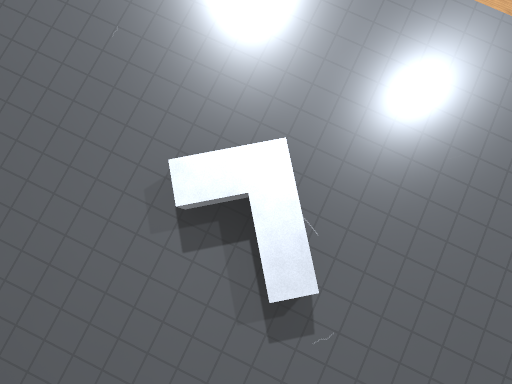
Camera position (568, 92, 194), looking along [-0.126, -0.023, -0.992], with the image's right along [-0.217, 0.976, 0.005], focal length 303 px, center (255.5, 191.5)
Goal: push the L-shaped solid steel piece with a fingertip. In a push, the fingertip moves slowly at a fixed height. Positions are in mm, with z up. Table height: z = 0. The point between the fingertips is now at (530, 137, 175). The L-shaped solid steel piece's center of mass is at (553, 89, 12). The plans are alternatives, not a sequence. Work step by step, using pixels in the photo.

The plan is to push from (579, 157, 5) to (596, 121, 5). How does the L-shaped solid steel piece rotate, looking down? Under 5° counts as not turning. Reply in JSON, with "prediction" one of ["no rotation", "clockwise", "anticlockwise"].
Center of mass: (255, 205)
Path: (355, 272) to (291, 285)
Looking along the push, its line passes 51 mm left of the center of mass.
Pushing on the left turns it clockwise.
Answer: {"prediction": "clockwise"}

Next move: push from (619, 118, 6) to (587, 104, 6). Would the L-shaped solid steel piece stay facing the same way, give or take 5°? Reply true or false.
Center of mass: (255, 205)
Path: (279, 325) to (267, 265)
The line of the push goes through the center of mass.
That leaves almost no lever to turn it.
Answer: true
